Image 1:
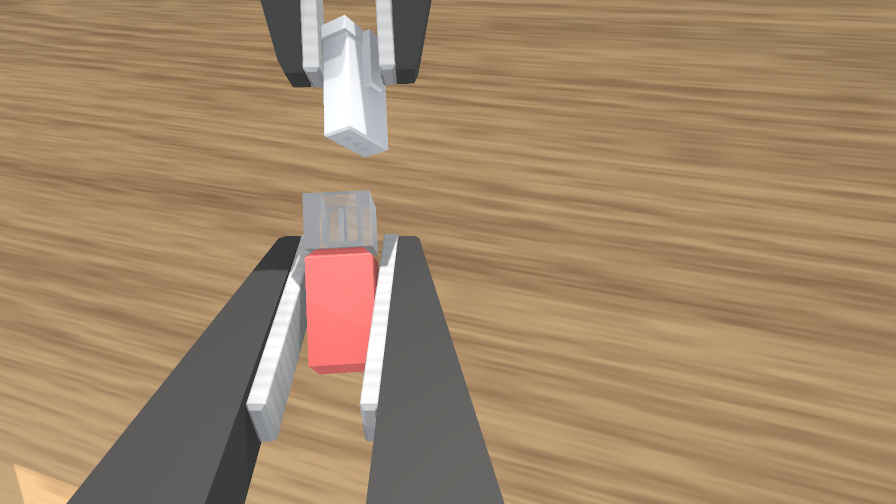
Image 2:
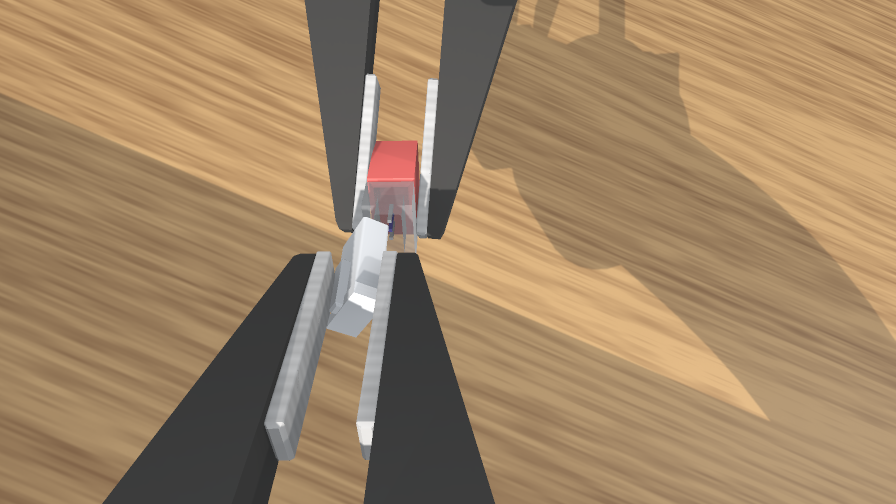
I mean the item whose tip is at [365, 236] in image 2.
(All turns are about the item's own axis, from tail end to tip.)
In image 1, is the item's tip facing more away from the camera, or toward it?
toward

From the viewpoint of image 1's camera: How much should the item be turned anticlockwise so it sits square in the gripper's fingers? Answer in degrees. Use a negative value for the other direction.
-32
